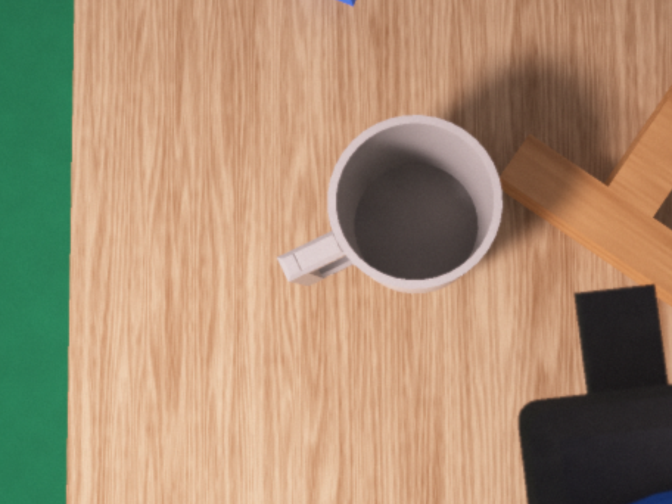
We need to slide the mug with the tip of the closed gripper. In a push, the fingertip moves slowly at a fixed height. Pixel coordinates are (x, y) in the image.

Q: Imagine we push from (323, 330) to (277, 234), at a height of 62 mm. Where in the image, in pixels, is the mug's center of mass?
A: (404, 222)

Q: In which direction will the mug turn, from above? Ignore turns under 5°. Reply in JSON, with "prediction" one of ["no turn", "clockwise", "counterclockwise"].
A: {"prediction": "clockwise"}
